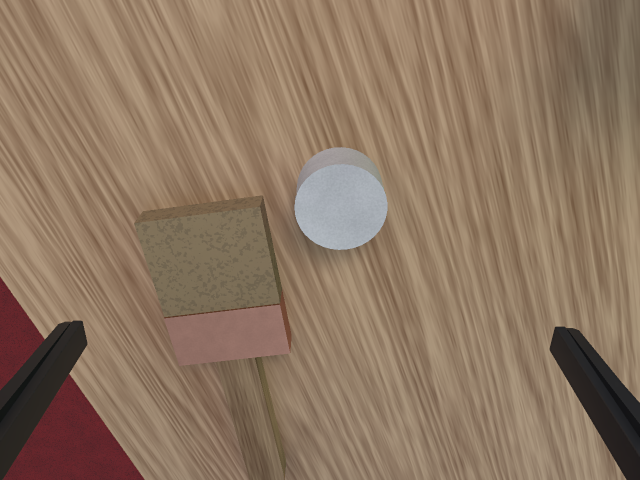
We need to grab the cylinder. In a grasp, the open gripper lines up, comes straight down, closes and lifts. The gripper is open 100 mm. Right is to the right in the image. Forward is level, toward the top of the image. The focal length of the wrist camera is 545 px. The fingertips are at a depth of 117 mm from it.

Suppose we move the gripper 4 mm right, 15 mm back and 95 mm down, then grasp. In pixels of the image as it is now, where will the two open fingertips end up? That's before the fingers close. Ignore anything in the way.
(199, 215) and (460, 219)

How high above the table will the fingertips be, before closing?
16 mm

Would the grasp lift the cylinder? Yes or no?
Yes
